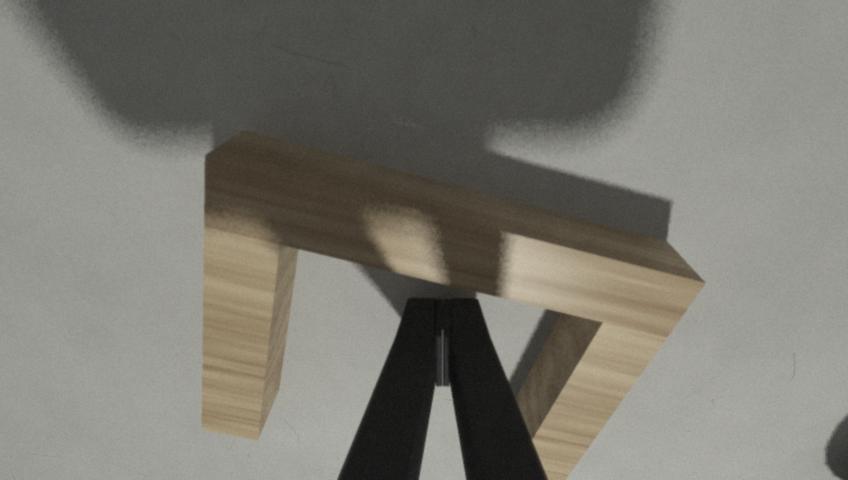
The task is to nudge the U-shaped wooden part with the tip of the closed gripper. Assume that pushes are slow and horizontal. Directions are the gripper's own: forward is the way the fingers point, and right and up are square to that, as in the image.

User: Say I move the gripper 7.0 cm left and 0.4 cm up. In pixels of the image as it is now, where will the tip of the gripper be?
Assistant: [209, 311]

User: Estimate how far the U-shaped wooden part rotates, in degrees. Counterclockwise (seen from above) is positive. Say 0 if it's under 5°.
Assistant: 0
